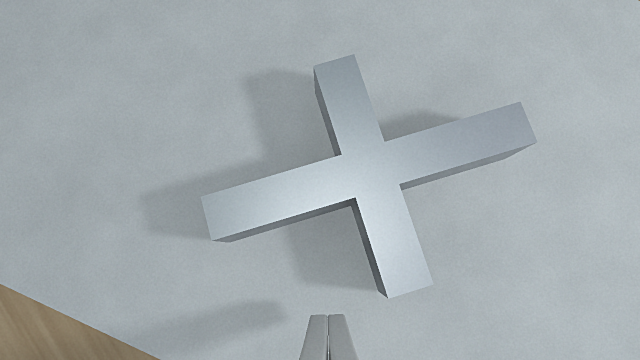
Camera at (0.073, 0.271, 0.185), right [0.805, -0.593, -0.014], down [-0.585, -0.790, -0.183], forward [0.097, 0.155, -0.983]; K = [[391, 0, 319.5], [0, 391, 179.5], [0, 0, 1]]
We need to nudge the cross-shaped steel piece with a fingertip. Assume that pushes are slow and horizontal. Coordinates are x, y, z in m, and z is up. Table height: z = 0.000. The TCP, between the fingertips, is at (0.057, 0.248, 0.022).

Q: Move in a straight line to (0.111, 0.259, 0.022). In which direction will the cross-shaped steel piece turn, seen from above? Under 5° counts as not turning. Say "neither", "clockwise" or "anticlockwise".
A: anticlockwise

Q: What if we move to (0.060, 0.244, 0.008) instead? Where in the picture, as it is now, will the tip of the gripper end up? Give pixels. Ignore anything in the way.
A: (337, 322)

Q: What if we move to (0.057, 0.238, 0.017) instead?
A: (342, 345)
